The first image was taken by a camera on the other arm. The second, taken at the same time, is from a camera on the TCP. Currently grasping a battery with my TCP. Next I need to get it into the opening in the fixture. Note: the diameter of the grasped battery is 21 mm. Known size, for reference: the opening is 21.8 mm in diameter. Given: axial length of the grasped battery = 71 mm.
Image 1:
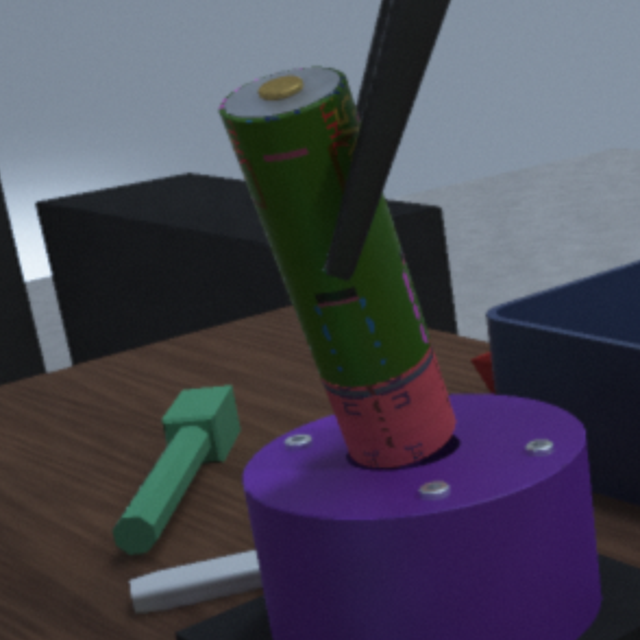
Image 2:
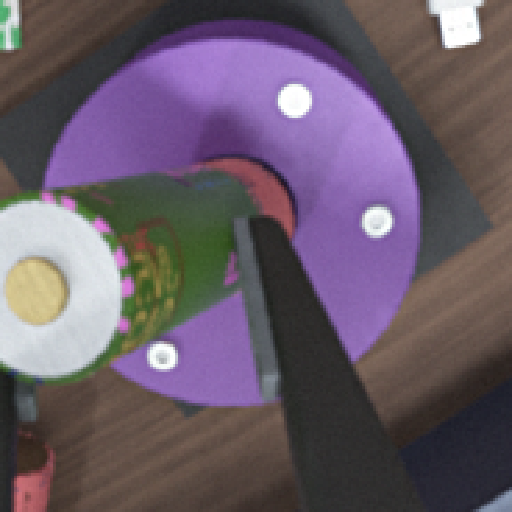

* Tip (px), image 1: (402, 435)
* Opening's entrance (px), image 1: (403, 449)
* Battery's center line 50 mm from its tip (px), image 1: (320, 202)
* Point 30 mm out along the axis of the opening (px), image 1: (381, 298)
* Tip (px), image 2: (232, 222)
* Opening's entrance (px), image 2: (233, 216)
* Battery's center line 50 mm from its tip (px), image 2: (113, 265)
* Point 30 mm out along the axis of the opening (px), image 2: (222, 272)
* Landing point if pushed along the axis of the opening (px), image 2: (233, 218)
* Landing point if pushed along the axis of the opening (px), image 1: (404, 449)
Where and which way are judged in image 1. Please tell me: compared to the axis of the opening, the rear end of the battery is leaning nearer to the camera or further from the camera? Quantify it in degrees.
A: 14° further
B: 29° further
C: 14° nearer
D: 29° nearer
C
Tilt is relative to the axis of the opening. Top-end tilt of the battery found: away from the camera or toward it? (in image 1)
The top end is tilted 14° toward the camera.
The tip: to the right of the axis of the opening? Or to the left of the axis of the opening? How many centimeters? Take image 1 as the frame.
Right, 0.02 cm
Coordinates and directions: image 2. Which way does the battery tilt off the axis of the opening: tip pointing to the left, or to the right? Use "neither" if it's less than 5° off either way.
Right
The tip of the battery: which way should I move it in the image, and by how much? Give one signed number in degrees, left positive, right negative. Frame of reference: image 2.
15°
